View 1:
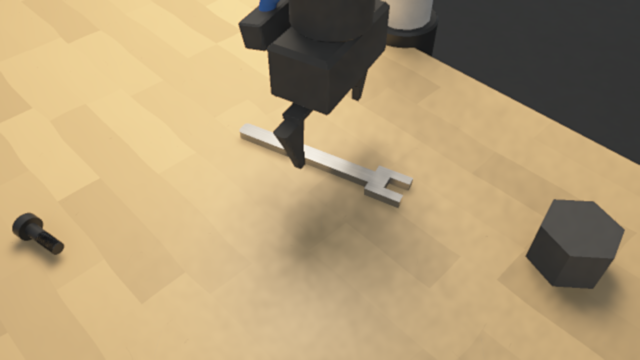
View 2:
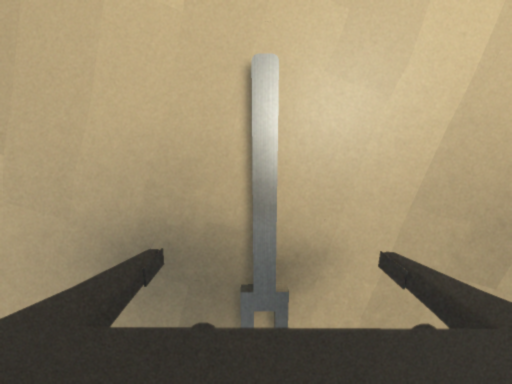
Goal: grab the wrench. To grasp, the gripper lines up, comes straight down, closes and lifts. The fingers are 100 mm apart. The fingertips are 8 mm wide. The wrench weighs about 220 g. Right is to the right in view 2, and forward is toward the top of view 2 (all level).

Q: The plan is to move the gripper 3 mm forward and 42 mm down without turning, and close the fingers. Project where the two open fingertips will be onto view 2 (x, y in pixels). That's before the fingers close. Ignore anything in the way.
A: (190, 220) and (341, 222)

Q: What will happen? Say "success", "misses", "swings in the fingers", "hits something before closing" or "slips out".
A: success
